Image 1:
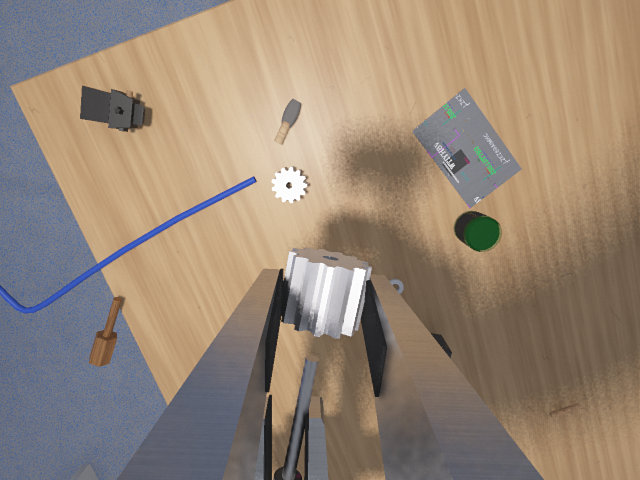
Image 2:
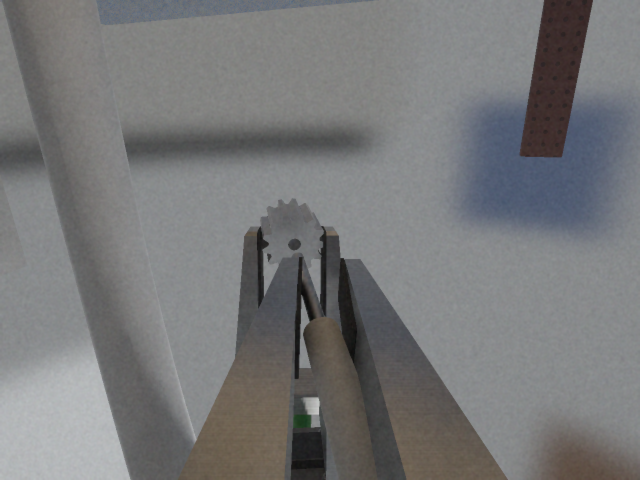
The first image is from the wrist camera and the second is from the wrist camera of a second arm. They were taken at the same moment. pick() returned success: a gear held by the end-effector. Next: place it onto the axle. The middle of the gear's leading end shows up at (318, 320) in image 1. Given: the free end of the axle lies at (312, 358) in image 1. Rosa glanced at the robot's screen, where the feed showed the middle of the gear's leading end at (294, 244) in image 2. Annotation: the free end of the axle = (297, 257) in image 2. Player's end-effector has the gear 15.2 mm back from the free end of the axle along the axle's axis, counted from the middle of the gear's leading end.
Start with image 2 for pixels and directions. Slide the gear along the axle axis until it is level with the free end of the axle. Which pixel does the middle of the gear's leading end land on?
(299, 259)

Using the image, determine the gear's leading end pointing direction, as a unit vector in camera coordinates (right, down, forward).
[0.21, 0.41, -0.89]

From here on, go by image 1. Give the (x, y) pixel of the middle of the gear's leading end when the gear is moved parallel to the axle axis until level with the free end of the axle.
(310, 359)

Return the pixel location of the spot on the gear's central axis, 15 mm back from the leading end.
(326, 280)

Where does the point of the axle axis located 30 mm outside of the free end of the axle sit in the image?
(328, 280)

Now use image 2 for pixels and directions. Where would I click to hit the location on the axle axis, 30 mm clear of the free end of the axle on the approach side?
(288, 229)

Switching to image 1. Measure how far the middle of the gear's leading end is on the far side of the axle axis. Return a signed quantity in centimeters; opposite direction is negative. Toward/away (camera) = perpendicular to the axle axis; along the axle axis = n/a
-0.11
